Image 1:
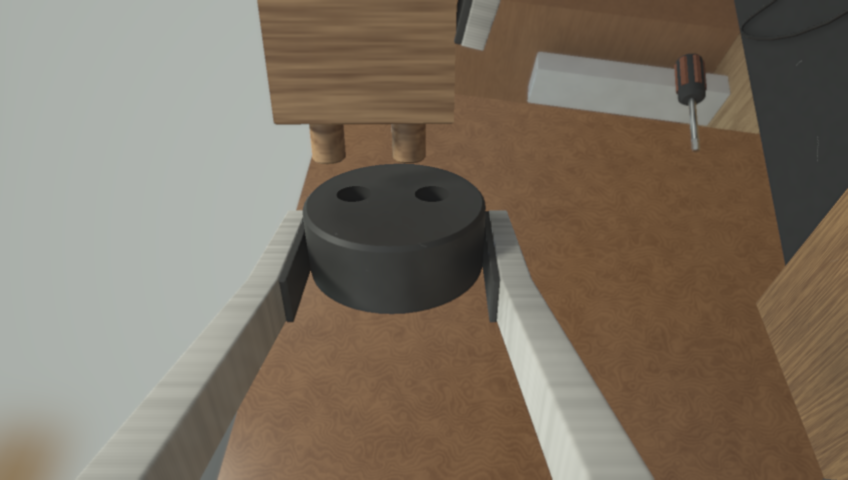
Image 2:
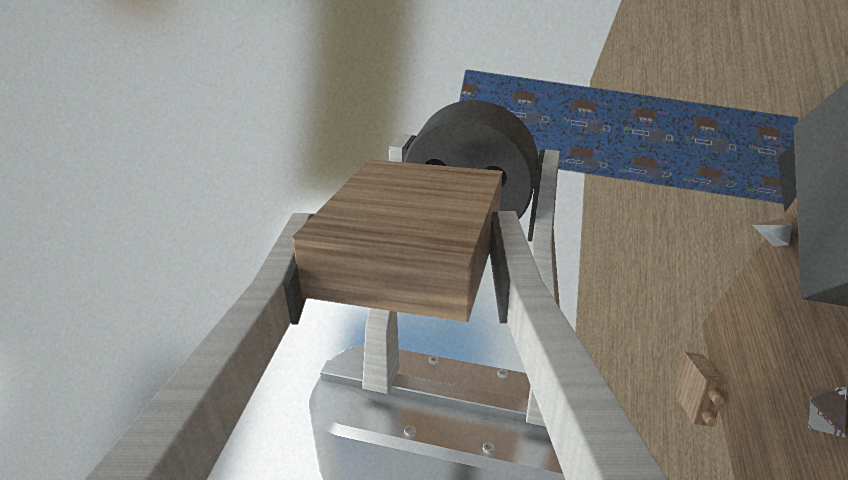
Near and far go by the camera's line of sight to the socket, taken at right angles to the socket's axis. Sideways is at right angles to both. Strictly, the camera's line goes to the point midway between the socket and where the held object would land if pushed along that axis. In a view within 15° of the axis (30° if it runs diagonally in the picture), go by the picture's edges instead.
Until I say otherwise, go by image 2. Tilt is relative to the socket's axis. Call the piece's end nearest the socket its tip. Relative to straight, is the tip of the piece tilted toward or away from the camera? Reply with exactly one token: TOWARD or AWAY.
AWAY

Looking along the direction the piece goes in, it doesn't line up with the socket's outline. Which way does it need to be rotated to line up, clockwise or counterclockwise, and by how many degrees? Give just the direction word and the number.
clockwise 2

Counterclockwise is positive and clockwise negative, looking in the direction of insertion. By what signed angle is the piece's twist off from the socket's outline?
+2°

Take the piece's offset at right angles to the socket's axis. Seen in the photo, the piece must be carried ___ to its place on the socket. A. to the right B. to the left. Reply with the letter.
A

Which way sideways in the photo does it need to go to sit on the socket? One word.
right

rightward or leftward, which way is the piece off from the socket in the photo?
leftward
